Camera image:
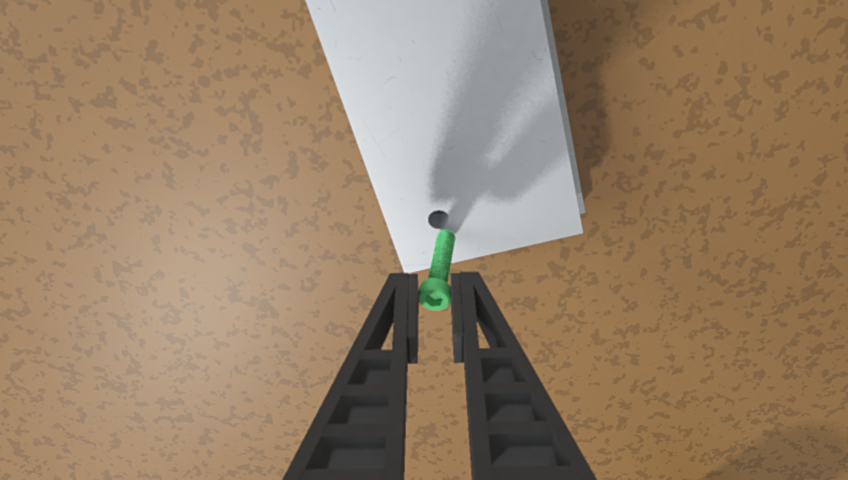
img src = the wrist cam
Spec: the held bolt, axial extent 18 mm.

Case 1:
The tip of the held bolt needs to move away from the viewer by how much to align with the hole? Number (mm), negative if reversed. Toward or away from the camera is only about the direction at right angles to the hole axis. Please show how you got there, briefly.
Tip at [446, 236], hole at [438, 219]
Gap along the axis ≈ 1.6 mm
Pushed straight in, it lands at [446, 232]
Its miss has a component of 13.3 px away from the viewer
Scale that way ≈ 4.14 px/mm
Offset = 13.3 / 4.14 = 3.2 mm
Final answer: -3.2
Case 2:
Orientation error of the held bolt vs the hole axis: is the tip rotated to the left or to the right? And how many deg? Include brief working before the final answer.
Tip at [446, 236]
10 mm back along its center line: [439, 269]
If it were straight, that would be at [447, 264]
The difference has a component of 8.1 px to the left
At about 5.17 px/mm, that's 8.1 / 5.17 = 1.6 mm
Its tail end leans asin(1.6 / 10) = 9° that way, so its tip points to the right
Final answer: 9° right
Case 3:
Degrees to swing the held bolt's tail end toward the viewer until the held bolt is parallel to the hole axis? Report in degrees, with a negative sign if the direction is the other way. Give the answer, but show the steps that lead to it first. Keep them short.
If it were straight, the held bolt would be seen about 33° from end-on
It's seen about 40° from end-on
Its tail end leans 40 - 33 = 7° away from the viewer, so its tip points toward the viewer
Final answer: +7
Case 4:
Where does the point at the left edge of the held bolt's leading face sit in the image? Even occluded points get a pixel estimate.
[436, 236]
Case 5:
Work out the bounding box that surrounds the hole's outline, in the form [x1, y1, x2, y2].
[427, 210, 449, 229]
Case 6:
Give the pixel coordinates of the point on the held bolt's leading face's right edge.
[456, 237]
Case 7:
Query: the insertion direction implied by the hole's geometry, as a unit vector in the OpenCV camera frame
[0.00, -0.54, 0.84]
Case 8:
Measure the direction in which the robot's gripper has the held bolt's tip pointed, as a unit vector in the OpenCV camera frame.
[0.15, -0.64, 0.75]
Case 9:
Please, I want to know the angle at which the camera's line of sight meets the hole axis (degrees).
31
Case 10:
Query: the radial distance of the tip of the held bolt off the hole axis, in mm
3.5
